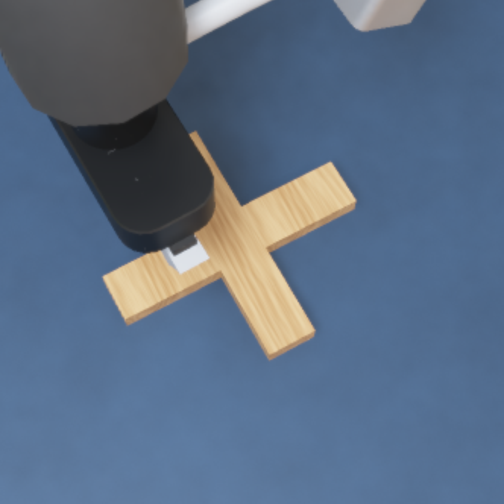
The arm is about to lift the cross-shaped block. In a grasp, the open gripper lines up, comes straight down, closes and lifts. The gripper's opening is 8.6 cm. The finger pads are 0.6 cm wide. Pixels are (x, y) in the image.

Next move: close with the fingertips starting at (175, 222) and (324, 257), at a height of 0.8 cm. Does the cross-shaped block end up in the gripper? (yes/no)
yes
